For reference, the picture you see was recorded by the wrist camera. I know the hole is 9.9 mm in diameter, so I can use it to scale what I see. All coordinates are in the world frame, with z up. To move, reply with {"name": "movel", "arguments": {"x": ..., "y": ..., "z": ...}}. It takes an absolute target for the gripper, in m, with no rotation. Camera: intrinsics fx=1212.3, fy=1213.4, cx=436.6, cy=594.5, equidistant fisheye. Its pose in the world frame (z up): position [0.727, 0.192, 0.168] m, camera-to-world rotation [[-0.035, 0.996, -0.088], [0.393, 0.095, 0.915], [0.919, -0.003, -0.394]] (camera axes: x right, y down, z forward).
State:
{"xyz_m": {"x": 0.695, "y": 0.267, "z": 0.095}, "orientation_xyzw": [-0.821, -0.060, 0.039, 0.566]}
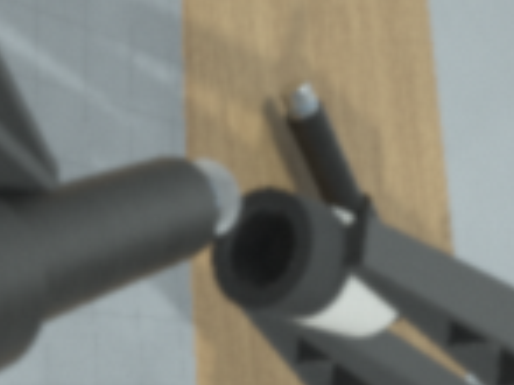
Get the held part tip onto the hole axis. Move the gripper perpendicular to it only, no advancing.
{"name": "movel", "arguments": {"x": 0.698, "y": 0.268, "z": 0.093}}
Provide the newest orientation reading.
[-0.821, -0.060, 0.039, 0.566]
